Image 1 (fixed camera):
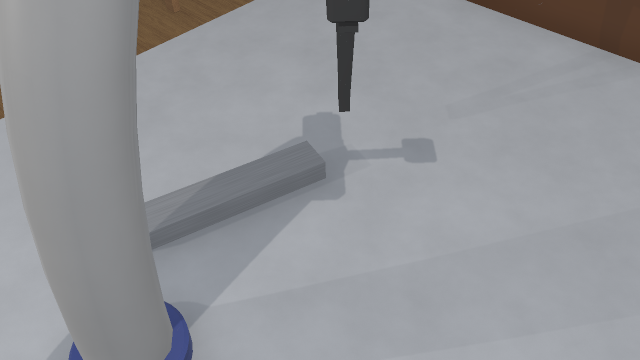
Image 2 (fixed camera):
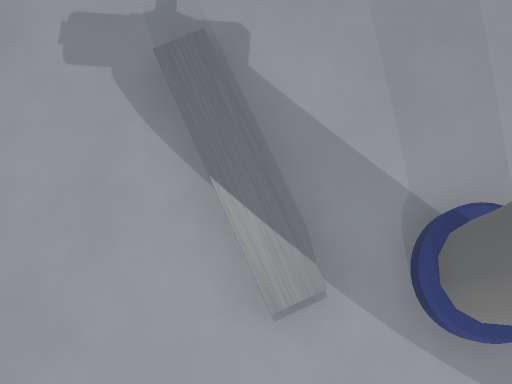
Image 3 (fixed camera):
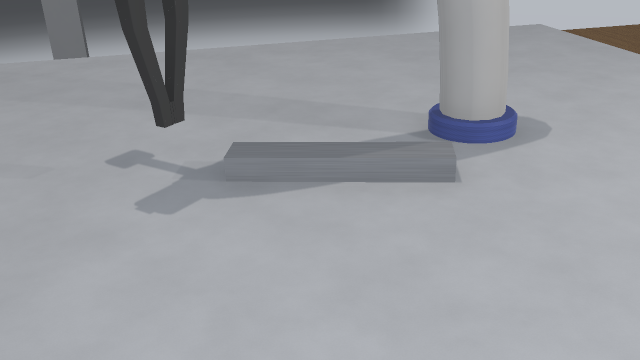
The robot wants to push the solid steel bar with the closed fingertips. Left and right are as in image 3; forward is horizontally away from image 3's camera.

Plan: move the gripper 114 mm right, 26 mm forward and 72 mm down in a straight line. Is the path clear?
No.
